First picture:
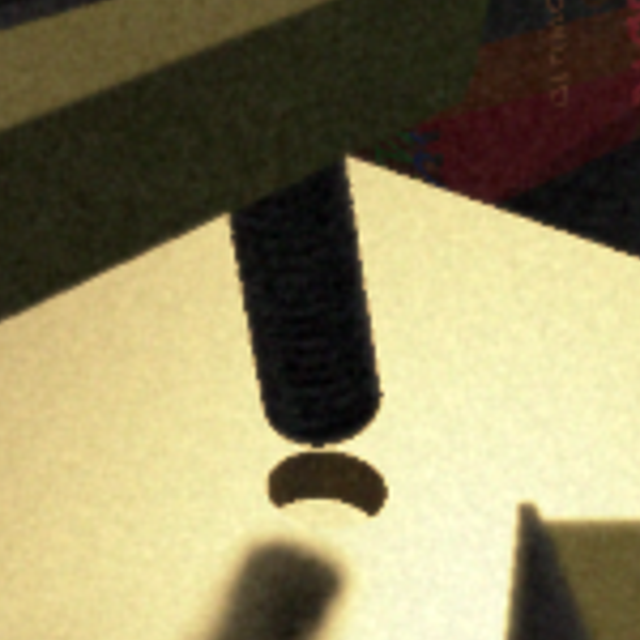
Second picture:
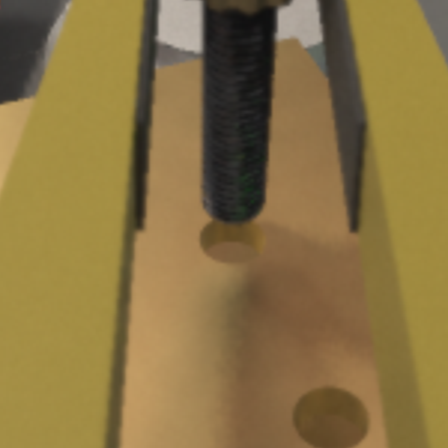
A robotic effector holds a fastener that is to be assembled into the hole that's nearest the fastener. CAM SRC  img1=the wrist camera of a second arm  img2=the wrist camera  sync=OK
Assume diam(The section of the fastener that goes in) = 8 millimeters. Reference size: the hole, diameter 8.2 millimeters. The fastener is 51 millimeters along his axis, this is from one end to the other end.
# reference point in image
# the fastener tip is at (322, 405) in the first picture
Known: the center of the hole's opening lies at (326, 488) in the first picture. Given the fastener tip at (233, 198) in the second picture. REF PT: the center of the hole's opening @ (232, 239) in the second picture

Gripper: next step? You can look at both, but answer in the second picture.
Swing the fastener's tail end 14° away from the camera, pivoting on its tip. Move the fastener 1.0 mm away from the camera. Then guide it straight in.
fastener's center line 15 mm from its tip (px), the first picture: (296, 246)
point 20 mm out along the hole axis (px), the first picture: (350, 250)
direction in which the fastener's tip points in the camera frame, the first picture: [0.19, 0.66, 0.72]
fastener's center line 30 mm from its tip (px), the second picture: (239, 38)
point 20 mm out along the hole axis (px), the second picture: (236, 112)
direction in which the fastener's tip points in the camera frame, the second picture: [-0.02, 0.73, 0.68]
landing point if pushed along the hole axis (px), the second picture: (232, 245)
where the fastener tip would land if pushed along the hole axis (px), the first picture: (314, 494)
